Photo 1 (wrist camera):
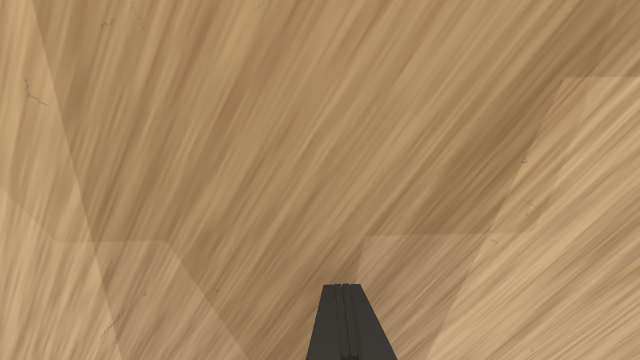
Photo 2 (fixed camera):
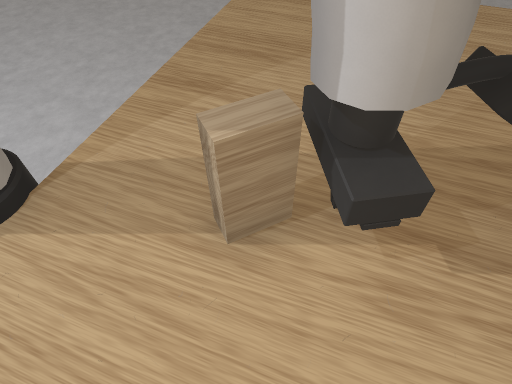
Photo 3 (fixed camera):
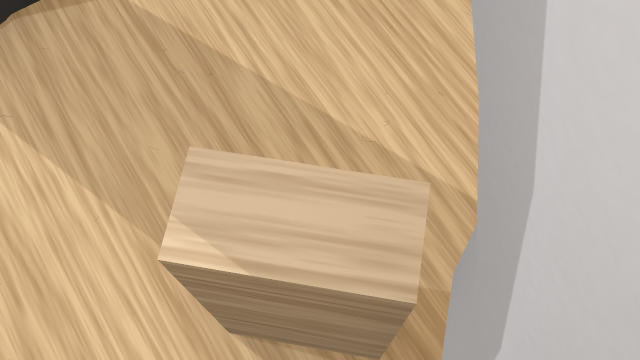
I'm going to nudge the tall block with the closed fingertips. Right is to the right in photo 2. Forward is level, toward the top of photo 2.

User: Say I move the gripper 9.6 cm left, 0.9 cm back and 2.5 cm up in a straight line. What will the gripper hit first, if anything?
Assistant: The tall block
